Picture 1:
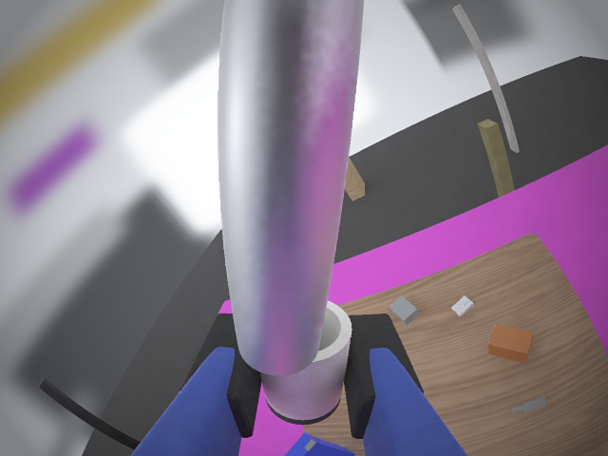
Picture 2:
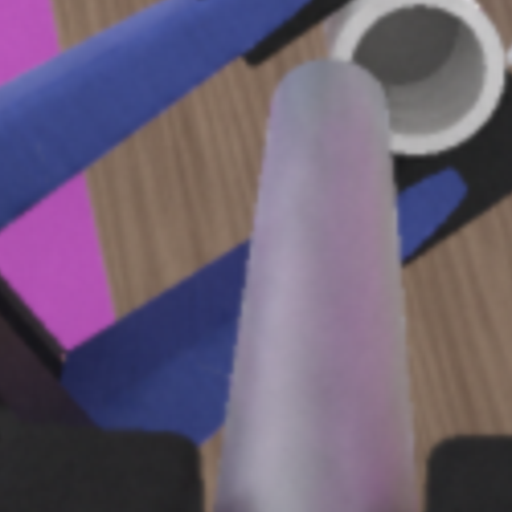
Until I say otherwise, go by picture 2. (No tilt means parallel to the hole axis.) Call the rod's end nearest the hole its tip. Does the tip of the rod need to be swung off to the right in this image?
No.
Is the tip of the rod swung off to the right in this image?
Yes.
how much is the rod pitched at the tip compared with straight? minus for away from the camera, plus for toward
+6°
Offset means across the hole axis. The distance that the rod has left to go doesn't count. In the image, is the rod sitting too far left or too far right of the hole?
Left
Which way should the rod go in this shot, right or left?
It should go right.
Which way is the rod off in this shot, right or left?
It's off to the left.
